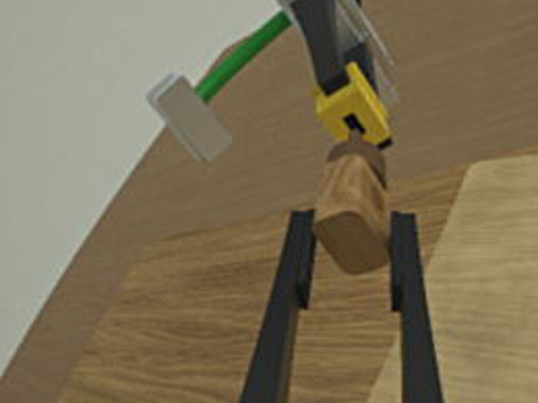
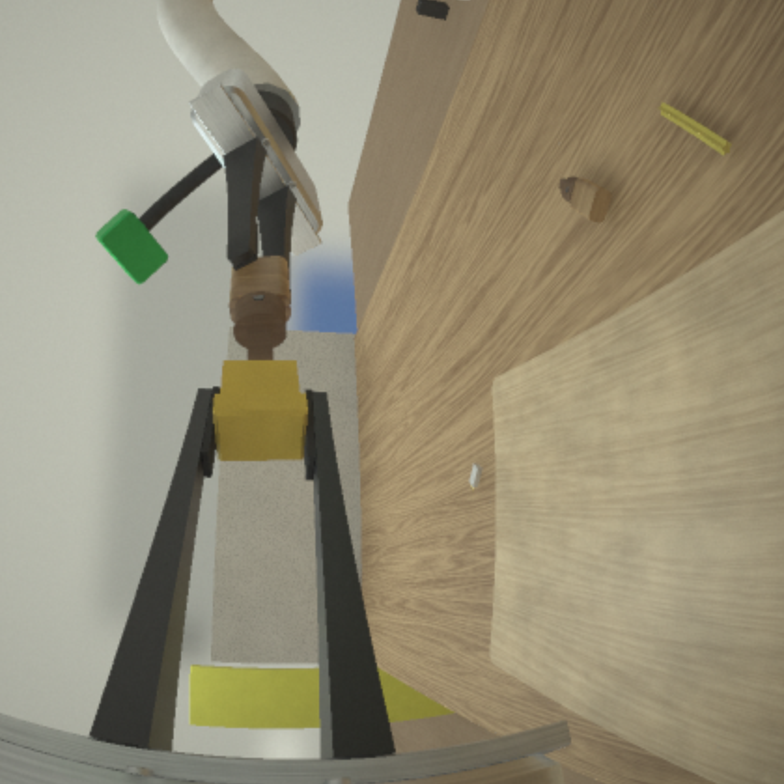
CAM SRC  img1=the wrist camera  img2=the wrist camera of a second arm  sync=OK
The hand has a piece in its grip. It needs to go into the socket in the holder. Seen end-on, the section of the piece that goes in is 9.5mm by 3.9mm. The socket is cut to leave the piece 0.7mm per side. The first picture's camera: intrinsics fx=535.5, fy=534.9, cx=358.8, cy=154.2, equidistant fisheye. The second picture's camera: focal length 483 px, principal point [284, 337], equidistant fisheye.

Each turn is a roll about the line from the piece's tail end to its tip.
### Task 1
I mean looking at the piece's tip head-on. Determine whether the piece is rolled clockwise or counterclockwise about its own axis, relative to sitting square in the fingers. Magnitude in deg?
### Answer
27 degrees clockwise

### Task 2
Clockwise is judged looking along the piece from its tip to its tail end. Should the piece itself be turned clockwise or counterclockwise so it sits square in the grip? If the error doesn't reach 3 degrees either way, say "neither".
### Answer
counterclockwise

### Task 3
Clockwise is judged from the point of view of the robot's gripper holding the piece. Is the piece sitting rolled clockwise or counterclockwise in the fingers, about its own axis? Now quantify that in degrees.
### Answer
27 degrees counterclockwise

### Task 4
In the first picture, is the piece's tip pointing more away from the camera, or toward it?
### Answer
away
